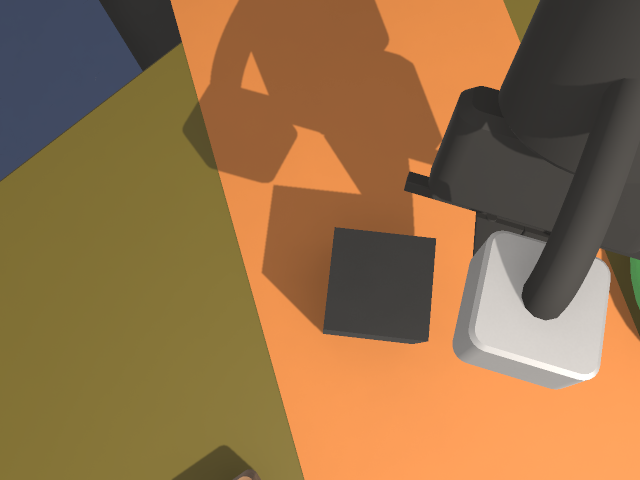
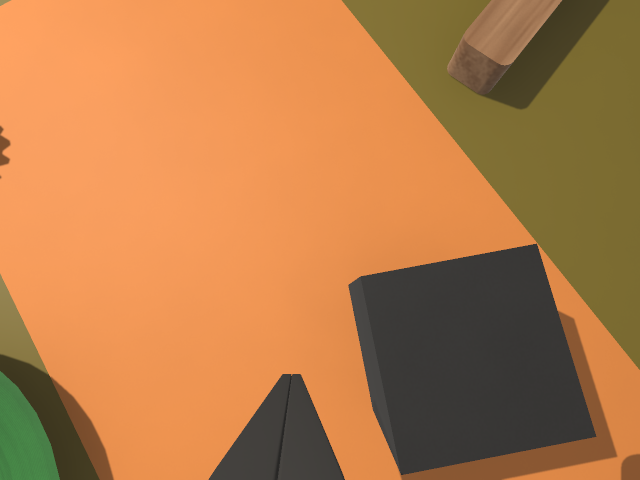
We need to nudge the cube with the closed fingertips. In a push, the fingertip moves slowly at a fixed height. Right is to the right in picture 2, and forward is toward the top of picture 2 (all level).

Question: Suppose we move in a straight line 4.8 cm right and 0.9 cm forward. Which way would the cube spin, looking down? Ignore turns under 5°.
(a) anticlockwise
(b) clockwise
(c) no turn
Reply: c
